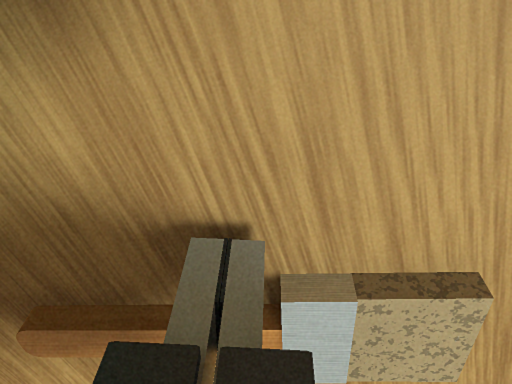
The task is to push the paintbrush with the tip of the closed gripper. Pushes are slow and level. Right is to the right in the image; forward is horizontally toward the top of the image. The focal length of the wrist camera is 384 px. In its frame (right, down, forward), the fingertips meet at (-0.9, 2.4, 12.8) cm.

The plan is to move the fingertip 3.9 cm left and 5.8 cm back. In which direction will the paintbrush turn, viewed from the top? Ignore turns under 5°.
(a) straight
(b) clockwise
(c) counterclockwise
c
